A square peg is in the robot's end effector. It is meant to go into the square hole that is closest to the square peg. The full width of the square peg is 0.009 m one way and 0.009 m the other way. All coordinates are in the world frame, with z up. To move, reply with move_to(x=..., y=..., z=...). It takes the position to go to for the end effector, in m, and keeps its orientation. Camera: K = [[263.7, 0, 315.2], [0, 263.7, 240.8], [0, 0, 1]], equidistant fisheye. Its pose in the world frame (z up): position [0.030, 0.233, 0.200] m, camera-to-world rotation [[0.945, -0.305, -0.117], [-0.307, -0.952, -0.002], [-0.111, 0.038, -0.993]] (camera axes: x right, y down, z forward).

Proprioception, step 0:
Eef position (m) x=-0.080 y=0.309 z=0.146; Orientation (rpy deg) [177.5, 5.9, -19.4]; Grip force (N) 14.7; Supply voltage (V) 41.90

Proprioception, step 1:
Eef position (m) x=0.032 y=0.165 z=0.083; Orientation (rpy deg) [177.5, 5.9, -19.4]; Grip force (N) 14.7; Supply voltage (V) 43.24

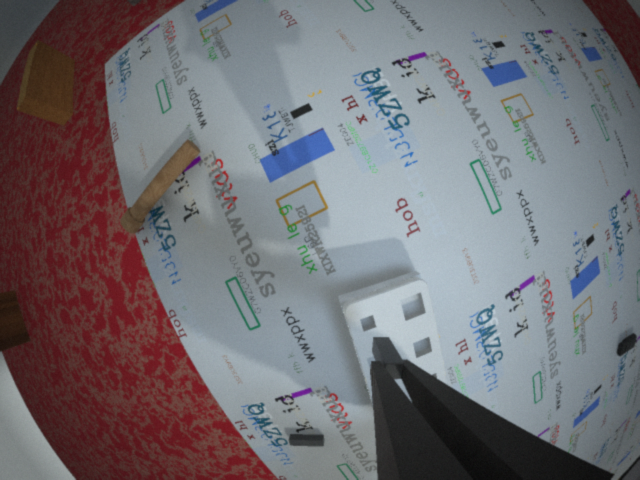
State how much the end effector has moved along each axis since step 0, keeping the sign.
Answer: x=0.112 y=-0.144 z=-0.063
